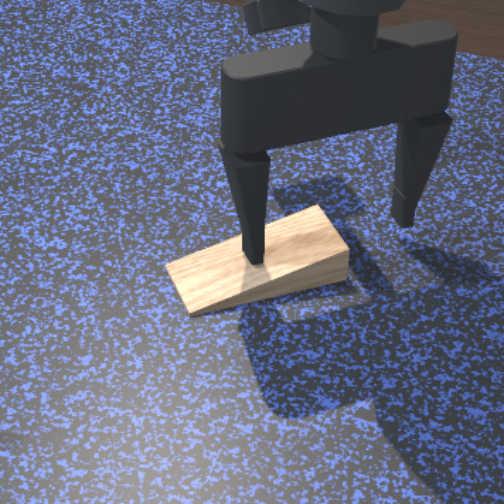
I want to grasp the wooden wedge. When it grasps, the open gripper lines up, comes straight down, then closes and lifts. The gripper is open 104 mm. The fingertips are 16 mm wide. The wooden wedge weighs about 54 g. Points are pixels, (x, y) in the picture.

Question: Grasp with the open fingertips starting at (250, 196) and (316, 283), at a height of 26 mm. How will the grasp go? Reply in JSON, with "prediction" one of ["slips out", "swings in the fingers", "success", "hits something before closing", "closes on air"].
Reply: {"prediction": "closes on air"}
